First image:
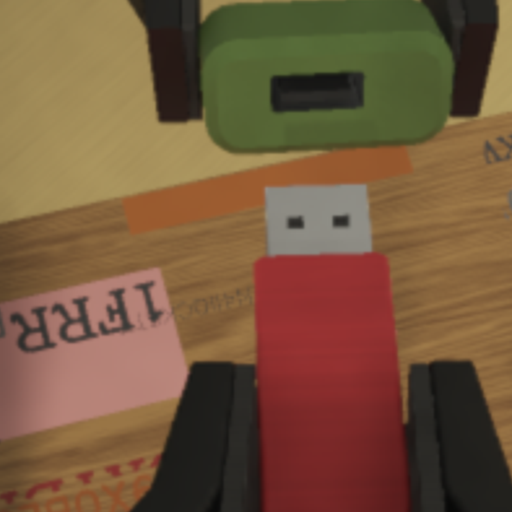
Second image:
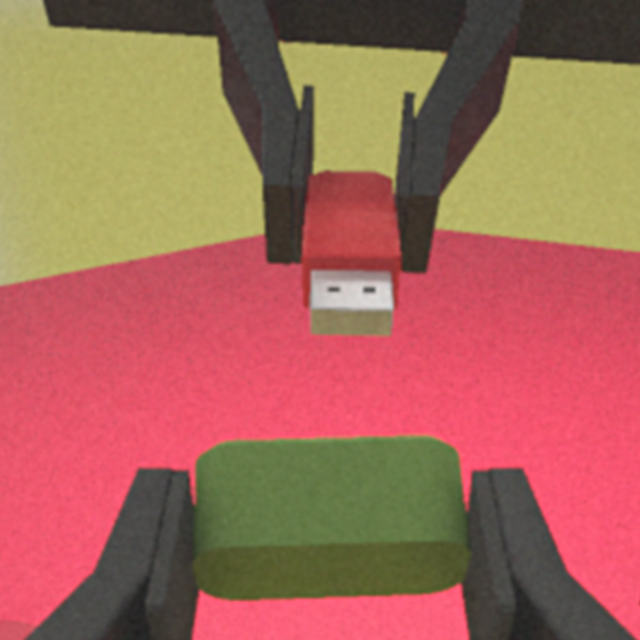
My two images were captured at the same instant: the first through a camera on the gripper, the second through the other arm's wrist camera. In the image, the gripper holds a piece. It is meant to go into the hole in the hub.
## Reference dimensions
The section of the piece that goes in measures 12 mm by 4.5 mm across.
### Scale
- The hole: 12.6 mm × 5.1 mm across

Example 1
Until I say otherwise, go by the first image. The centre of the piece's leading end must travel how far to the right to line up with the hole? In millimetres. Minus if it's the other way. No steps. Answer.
3.5
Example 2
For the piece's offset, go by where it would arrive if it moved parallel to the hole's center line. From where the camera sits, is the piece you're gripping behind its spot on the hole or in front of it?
Behind
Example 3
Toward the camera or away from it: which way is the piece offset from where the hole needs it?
Away
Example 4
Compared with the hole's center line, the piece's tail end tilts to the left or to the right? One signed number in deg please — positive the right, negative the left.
-8
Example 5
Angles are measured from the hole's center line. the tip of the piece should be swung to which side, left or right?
left
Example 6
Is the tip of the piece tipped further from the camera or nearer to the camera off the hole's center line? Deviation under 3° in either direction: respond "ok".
nearer
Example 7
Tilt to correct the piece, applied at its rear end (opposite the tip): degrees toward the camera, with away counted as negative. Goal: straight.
20°
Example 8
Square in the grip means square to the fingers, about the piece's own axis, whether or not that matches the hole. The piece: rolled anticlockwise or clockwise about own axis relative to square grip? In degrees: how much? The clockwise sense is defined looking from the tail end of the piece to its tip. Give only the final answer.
2° clockwise
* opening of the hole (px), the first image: [317, 92]
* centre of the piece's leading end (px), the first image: [315, 197]
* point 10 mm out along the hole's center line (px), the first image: [326, 123]
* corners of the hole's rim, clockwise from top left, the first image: [269, 75], [364, 70], [364, 108], [271, 113]
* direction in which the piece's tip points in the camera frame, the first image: [-0.05, -0.88, 0.48]
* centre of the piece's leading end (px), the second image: [351, 322]
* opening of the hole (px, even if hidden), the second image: [339, 457]
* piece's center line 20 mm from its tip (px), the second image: [350, 260]
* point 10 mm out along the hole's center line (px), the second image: [336, 394]
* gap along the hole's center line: 24.5 mm
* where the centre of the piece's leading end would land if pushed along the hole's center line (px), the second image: [361, 468]
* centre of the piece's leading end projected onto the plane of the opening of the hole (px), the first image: [296, 113]
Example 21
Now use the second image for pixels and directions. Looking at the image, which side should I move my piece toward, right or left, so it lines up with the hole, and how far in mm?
Left, 2.7 mm
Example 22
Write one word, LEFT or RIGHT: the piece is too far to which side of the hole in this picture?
RIGHT
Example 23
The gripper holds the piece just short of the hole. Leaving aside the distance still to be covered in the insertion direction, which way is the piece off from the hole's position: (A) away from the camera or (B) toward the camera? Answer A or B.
A
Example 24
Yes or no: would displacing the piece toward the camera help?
Yes
